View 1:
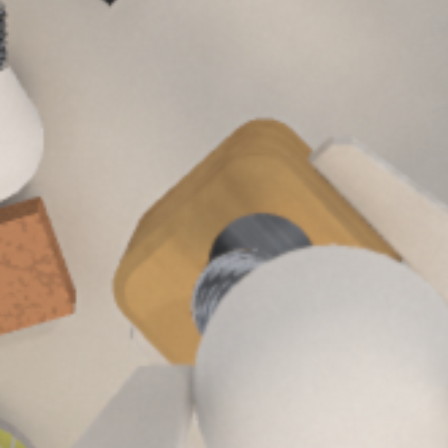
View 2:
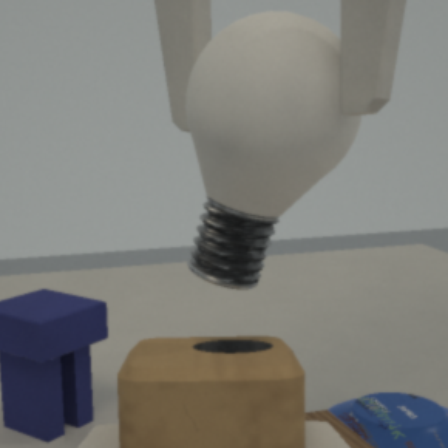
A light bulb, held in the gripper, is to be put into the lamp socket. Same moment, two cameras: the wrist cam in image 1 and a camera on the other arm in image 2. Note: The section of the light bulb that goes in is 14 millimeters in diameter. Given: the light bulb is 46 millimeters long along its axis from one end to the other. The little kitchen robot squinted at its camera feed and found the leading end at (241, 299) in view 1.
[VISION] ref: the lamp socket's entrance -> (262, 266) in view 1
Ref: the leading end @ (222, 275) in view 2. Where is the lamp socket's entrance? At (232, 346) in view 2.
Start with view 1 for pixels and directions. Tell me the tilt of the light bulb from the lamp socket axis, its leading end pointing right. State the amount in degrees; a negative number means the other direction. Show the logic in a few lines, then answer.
Leading end at (241, 299)
30 mm back along its center line: (327, 380)
If it were straight, that would be at (224, 393)
The difference has a component of 100.6 px right
At about 9.35 px/mm, that's 100.6 / 9.35 = 10.8 mm
Its back end leans asin(10.8 / 30) = 21° that way, so its leading end points left
So: -21
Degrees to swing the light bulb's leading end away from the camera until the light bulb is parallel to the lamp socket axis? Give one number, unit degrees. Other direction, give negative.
-5
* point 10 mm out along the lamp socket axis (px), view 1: (259, 290)
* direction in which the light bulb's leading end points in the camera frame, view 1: [-0.31, -0.22, 0.92]
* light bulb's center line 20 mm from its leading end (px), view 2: (253, 170)
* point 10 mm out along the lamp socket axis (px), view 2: (232, 292)
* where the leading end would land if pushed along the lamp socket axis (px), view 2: (223, 345)
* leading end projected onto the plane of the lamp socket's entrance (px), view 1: (246, 267)
